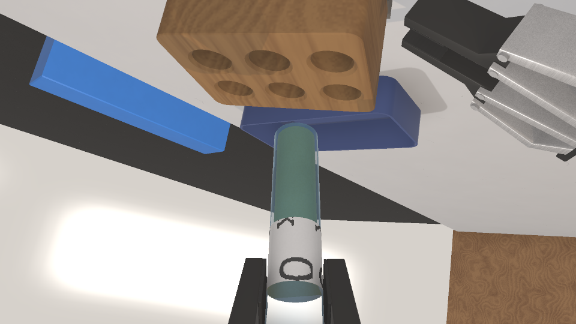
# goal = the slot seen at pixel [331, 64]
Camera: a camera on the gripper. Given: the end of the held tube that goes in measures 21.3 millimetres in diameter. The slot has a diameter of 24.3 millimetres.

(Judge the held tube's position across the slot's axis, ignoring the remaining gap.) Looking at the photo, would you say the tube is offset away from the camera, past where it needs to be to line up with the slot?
No

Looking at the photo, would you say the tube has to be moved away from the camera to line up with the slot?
Yes

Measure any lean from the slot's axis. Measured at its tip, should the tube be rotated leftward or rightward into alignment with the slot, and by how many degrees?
Rightward, 8°

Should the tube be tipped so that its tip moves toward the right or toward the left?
Its tip should move toward the right.

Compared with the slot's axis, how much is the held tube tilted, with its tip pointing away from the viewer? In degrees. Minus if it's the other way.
24

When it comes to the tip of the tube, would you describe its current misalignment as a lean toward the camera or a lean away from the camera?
Away
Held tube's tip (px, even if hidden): (296,136)
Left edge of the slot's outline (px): (309,61)
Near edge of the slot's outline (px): (334,53)
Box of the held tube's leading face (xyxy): [276, 122, 315, 148]
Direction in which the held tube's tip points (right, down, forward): [0.02, -0.78, 0.62]
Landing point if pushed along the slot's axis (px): (311,50)
